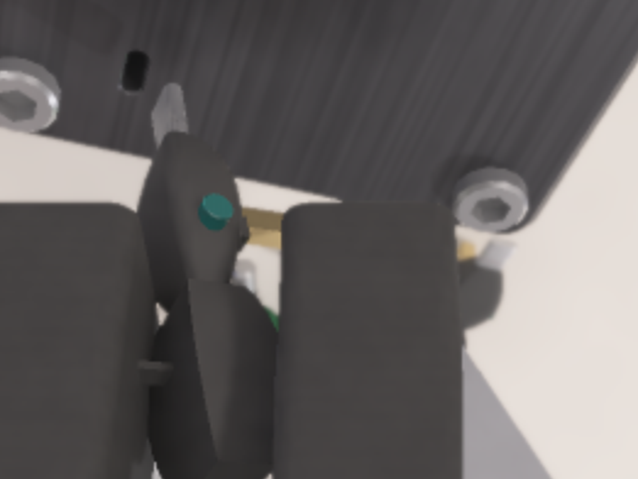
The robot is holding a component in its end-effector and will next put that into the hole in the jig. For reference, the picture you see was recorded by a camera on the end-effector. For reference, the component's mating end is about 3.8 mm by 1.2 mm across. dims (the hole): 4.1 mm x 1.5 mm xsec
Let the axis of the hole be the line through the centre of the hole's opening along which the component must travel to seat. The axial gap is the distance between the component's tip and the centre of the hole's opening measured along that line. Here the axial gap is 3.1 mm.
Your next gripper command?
Tilt the component's back end 12° left, pivoting on its tip. Roll it 9° counterclockwise, as seen from its back end. Shift the component 2 mm left and 1 mm farther from the camera. Then slide it straight in.
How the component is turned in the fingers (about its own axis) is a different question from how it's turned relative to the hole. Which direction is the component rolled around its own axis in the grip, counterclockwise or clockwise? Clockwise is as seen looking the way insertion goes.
clockwise
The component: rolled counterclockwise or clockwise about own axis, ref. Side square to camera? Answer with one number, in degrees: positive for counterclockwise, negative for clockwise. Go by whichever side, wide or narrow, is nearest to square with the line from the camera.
-26
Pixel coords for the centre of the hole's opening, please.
(134, 73)
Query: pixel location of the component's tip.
(166, 101)
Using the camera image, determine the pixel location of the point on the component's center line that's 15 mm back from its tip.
(193, 270)
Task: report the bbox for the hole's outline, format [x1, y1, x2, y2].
[120, 52, 147, 94]
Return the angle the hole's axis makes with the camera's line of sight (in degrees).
43
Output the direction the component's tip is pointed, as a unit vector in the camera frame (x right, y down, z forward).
[-0.19, -0.84, 0.50]
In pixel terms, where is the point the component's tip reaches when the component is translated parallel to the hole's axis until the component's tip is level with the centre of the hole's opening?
(169, 71)
